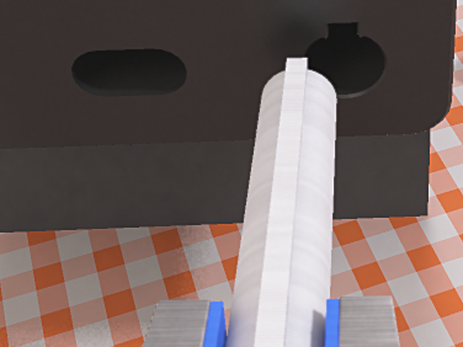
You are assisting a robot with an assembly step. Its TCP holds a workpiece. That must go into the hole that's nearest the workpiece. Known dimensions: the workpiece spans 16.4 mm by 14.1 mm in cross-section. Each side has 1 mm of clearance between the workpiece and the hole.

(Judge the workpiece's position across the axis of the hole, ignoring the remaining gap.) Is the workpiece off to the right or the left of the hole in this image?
The left
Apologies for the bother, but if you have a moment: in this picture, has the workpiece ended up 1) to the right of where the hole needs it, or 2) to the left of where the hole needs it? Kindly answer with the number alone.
2
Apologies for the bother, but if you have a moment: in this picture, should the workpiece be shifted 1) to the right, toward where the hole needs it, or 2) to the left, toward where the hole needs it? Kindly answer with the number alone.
1
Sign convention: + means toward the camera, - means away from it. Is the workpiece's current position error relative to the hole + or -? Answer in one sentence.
The error is -.
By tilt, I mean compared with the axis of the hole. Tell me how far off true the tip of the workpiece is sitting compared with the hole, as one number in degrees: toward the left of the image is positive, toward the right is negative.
-2°
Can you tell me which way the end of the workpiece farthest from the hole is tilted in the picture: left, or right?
Left
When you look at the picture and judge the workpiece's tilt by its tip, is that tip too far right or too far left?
The tip is too far right.
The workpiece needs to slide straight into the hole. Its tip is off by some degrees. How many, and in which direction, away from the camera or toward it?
8 degrees, away from the camera.
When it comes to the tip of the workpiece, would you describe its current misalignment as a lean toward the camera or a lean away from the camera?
Away
